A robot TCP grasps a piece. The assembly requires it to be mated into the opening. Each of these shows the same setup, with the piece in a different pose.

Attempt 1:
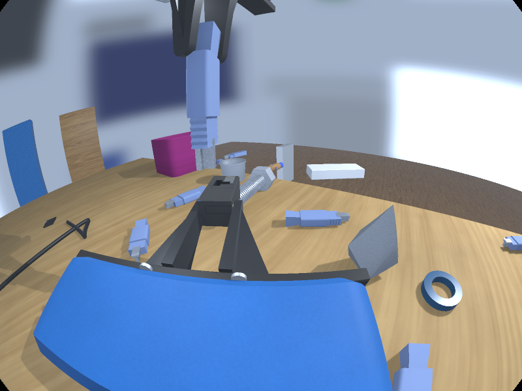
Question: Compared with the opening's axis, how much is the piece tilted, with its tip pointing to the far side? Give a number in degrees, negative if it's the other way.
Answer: -2
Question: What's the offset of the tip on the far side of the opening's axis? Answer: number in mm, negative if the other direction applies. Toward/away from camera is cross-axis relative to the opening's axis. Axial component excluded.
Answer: -23.3
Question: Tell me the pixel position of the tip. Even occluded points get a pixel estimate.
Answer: (207, 168)
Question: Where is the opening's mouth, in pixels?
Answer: (222, 182)
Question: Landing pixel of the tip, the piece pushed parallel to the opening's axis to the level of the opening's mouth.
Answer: (210, 200)

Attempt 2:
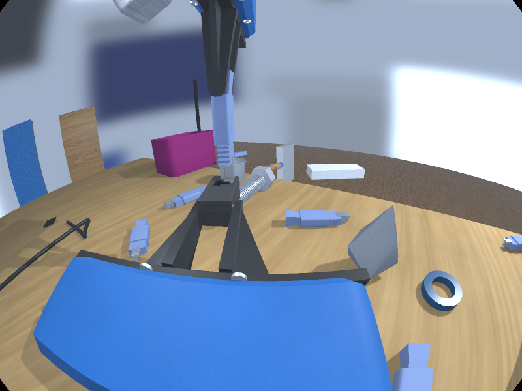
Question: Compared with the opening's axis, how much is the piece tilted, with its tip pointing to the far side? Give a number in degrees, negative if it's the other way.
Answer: 1
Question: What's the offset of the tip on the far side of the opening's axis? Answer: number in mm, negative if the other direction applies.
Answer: 9.0
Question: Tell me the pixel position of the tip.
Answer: (227, 176)
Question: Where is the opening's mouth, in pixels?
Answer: (222, 182)
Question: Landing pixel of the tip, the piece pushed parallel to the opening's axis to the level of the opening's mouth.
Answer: (227, 177)

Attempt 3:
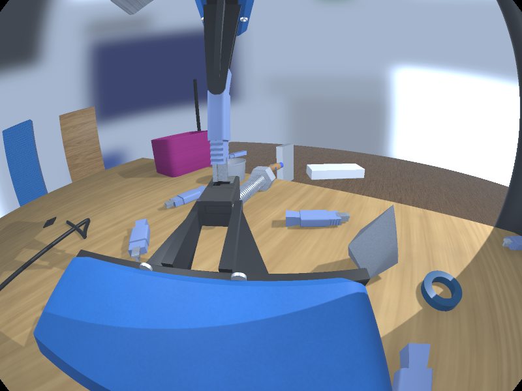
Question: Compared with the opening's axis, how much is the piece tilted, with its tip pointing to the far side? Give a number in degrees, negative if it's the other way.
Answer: -10
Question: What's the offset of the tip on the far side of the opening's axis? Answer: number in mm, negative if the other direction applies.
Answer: -2.4
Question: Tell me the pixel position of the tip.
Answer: (221, 180)
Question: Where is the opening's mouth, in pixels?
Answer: (222, 182)
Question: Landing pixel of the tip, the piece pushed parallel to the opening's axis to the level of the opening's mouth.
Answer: (221, 184)
